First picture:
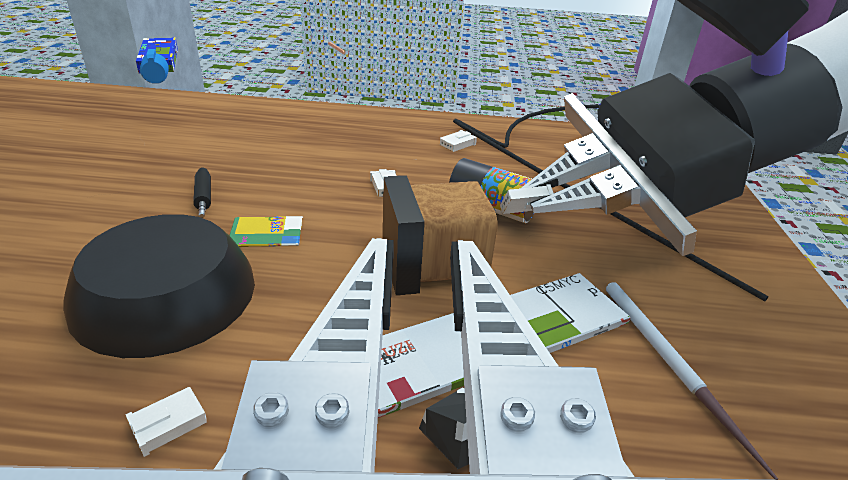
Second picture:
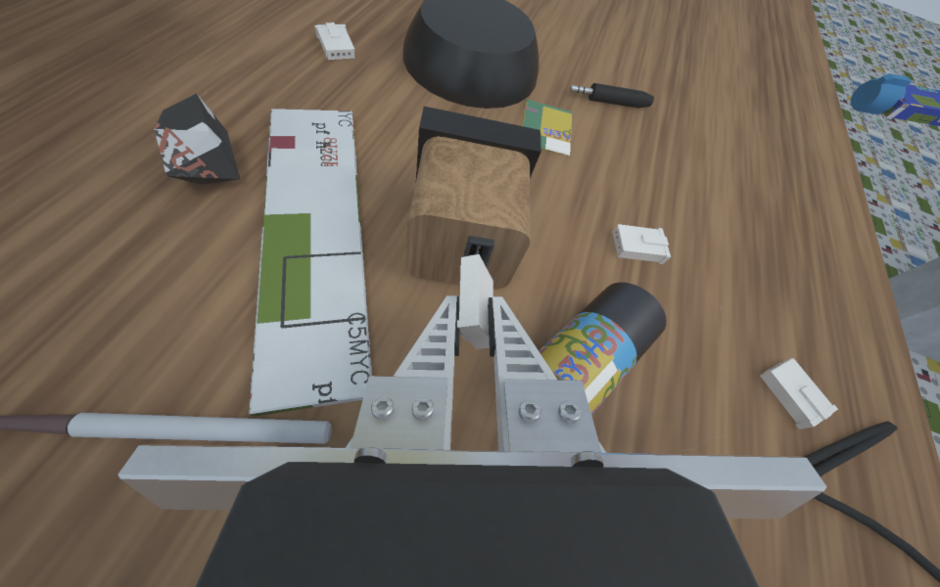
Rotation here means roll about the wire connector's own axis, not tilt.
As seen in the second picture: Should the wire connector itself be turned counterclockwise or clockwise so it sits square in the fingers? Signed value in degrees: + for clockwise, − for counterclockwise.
19.9
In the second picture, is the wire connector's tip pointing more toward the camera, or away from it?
away
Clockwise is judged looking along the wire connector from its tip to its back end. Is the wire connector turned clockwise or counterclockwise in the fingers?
clockwise
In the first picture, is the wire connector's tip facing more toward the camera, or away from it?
toward
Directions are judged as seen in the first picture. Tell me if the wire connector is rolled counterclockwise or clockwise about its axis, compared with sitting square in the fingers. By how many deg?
clockwise, 19.9°
